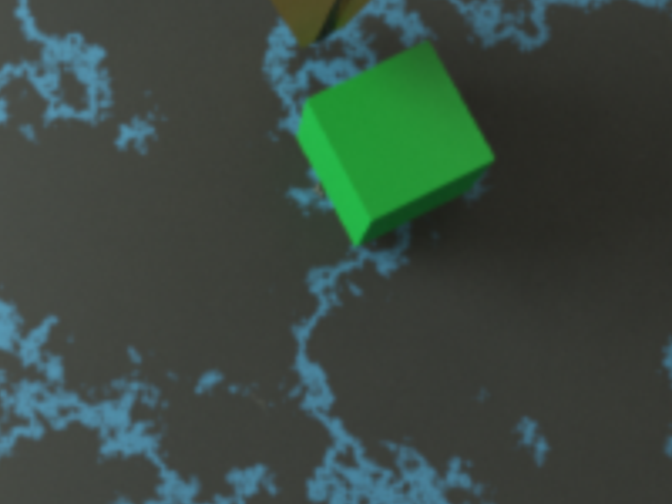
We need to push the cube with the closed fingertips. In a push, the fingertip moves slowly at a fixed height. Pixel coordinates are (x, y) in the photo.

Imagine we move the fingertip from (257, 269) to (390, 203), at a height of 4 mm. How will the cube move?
It slides, and turns counterclockwise by about 35° (seen from above).
